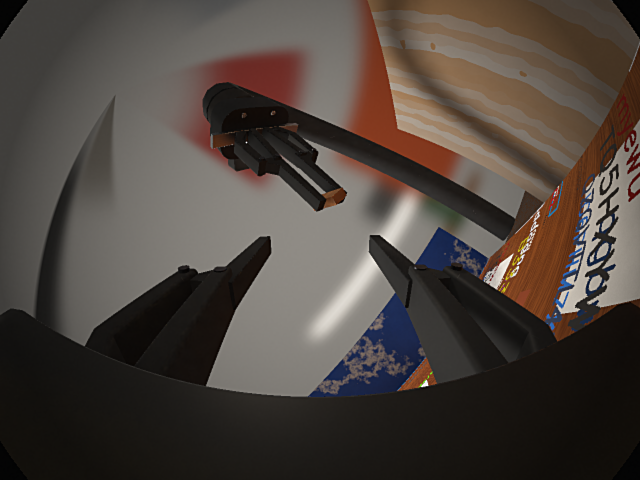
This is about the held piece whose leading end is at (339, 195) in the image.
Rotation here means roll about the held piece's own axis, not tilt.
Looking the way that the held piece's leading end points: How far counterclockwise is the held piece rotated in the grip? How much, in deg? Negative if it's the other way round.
-16.2
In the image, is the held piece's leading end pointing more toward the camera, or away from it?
toward
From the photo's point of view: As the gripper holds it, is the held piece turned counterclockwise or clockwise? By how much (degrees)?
counterclockwise, 16.2 degrees
